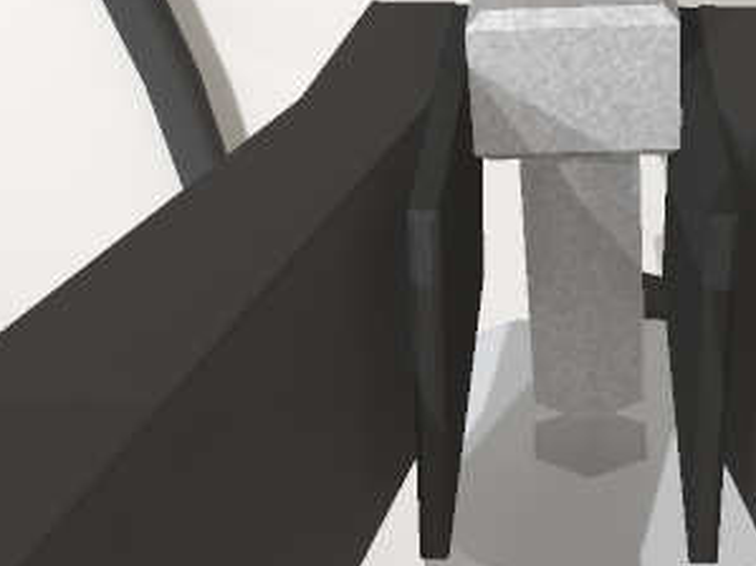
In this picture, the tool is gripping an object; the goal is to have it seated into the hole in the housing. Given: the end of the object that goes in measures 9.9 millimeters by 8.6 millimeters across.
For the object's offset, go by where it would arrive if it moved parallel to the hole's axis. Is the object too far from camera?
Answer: No

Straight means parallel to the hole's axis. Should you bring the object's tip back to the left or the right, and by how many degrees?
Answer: The left, 3°

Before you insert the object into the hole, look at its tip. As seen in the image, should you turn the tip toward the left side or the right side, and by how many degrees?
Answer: The left side, 3 degrees

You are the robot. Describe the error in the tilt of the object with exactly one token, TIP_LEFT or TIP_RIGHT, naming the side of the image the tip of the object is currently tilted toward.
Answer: TIP_RIGHT

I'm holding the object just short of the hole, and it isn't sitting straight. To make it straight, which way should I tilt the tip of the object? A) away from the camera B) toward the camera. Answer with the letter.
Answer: B
